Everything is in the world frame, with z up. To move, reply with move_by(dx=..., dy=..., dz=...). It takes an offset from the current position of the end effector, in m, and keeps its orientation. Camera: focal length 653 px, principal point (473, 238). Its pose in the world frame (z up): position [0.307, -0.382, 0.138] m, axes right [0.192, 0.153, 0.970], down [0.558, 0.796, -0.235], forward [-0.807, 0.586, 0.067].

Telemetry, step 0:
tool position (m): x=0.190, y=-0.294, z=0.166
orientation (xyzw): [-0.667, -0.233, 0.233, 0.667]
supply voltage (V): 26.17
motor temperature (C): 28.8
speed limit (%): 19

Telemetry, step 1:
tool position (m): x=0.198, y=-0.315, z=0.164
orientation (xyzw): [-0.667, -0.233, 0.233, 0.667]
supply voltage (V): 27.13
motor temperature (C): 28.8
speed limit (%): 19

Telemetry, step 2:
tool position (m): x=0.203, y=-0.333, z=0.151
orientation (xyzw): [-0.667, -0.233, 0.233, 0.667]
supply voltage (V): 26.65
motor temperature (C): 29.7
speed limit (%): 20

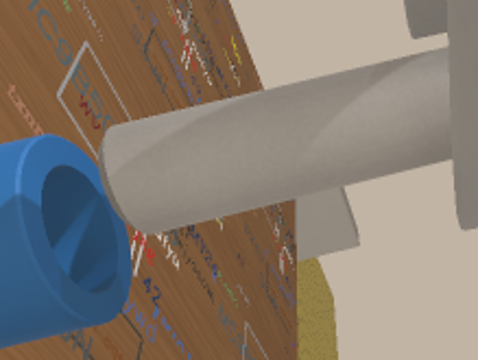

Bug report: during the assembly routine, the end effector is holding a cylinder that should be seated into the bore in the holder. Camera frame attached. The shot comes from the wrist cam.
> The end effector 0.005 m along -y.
move_by(dx=0.000, dy=-0.005, dz=0.000)
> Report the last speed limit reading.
20%
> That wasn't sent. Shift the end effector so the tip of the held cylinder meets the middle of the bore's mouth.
move_by(dx=0.005, dy=0.004, dz=-0.007)
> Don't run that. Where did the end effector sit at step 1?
x=0.198, y=-0.315, z=0.164
